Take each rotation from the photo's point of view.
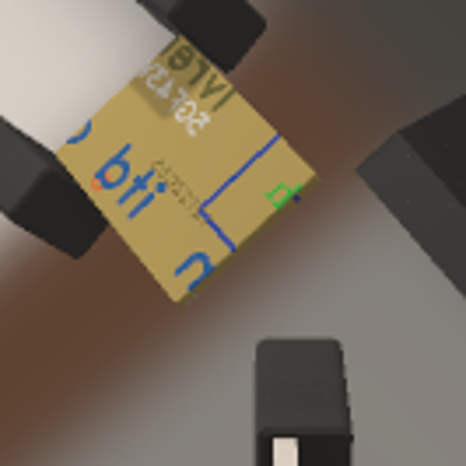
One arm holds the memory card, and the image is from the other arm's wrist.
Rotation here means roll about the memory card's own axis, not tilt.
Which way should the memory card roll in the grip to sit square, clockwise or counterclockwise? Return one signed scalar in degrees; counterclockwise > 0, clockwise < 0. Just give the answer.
+4.5
